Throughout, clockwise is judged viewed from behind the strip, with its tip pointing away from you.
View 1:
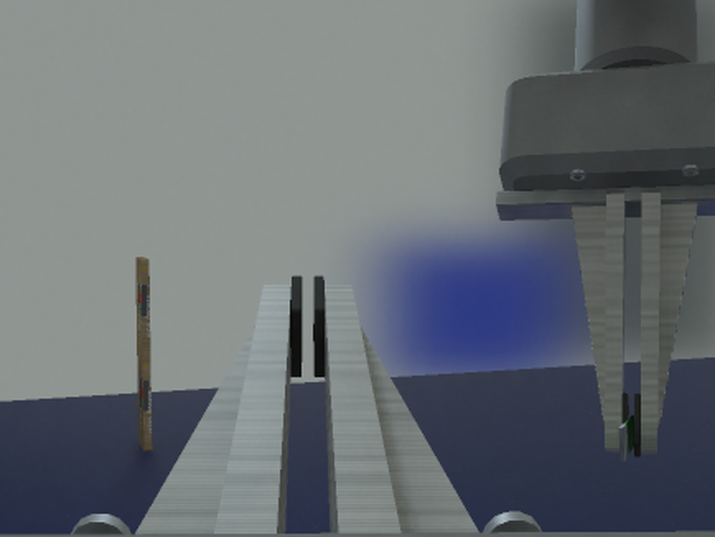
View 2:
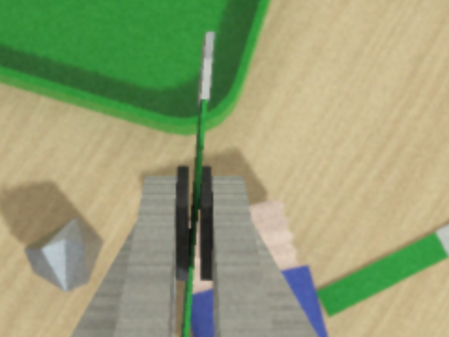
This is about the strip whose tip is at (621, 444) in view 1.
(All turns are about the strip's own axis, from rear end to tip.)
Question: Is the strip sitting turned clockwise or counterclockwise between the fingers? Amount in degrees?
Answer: 3° clockwise
